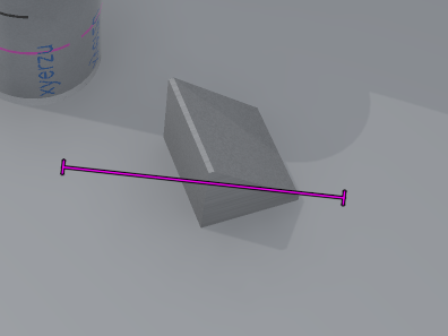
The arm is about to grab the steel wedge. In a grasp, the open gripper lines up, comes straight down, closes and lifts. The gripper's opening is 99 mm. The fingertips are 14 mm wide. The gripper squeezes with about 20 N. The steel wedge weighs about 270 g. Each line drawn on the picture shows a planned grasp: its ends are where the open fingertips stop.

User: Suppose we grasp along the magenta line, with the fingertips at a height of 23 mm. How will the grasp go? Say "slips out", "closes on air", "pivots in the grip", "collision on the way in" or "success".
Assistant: pivots in the grip
